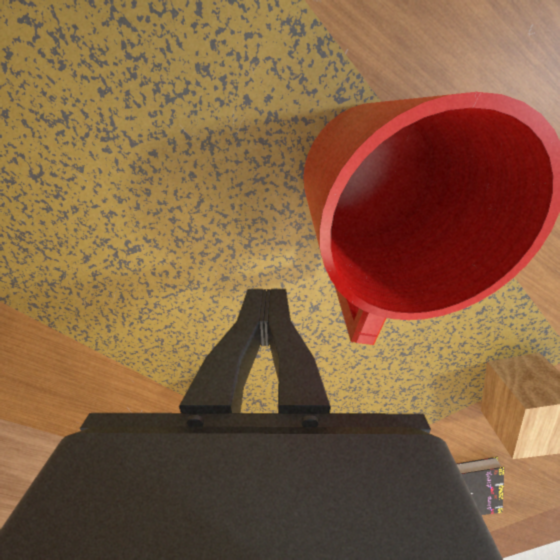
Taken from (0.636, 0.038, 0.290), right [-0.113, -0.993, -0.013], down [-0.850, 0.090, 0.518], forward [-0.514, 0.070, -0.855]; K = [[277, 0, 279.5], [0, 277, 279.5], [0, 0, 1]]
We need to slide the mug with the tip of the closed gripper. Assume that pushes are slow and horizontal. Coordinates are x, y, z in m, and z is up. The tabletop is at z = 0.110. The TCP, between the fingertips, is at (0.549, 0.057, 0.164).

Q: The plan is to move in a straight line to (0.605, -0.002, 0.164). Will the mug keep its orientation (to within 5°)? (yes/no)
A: no

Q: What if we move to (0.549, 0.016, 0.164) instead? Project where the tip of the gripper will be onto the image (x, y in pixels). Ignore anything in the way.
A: (340, 294)

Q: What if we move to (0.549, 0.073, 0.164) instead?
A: (237, 302)

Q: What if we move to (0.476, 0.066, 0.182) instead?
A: (267, 410)

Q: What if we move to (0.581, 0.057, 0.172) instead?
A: (255, 253)

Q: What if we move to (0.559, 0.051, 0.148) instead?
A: (275, 268)

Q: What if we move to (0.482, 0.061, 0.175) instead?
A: (273, 393)

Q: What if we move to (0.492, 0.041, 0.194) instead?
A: (305, 410)

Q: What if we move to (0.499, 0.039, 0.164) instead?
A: (304, 360)
